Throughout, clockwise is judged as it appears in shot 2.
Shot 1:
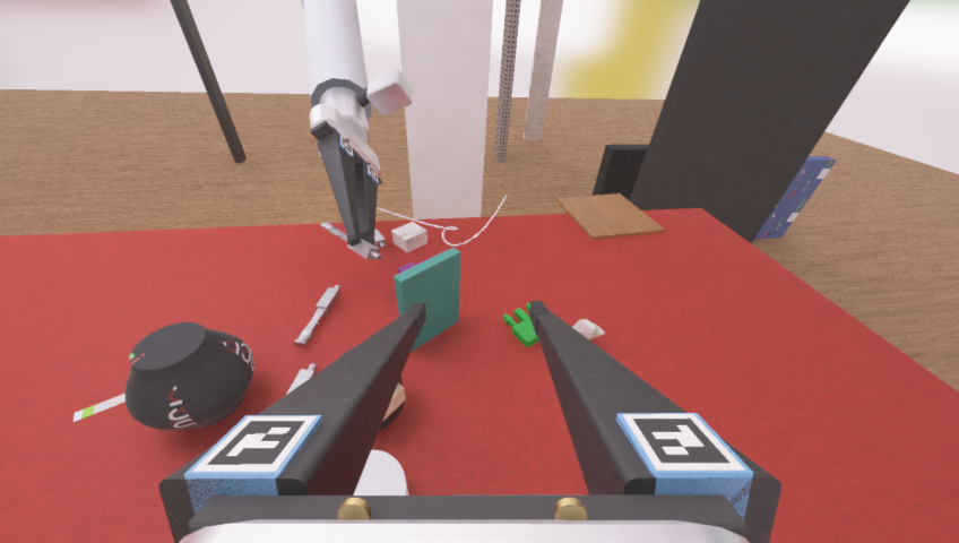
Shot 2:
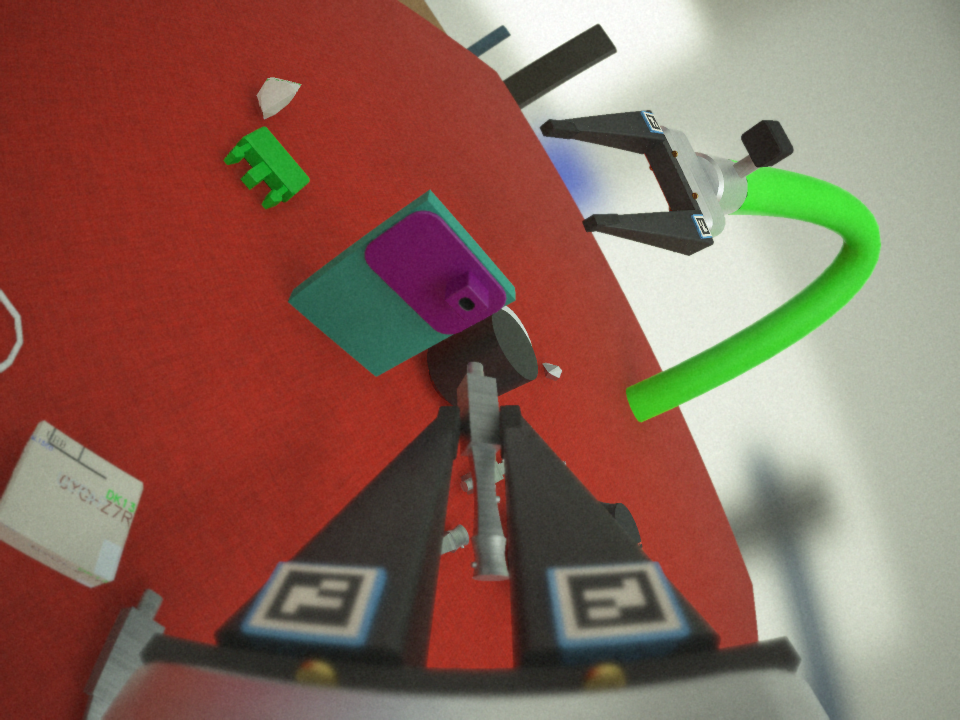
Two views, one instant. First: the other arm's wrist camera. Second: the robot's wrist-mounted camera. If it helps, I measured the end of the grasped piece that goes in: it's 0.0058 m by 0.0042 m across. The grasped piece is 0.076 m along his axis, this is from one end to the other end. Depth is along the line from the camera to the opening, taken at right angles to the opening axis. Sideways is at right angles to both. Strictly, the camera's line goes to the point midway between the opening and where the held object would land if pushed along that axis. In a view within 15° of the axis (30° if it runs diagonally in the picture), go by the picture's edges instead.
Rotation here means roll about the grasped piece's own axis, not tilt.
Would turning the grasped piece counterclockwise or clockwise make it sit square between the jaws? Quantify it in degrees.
counterclockwise, 24.3°
